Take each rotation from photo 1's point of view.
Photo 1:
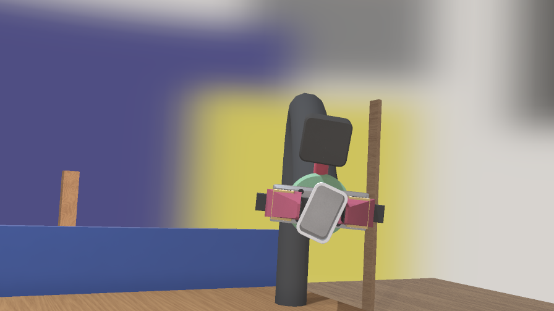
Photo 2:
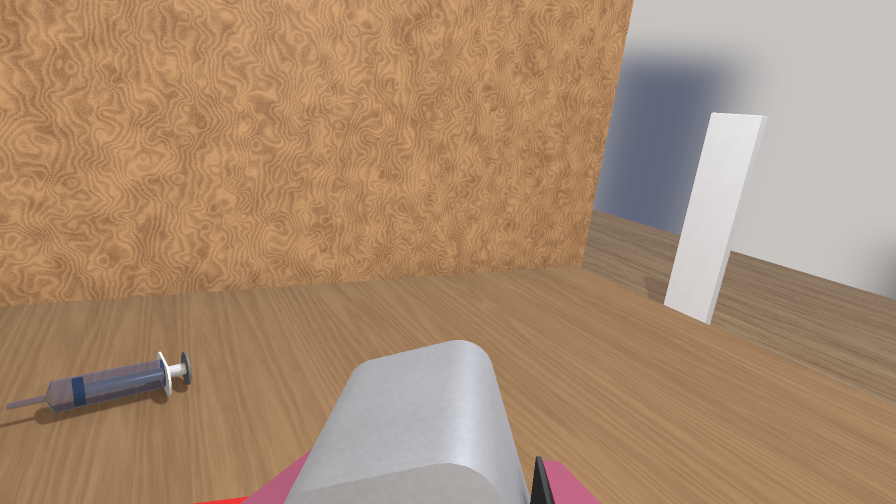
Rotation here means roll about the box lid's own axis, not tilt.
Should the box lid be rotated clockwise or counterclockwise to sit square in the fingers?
counterclockwise
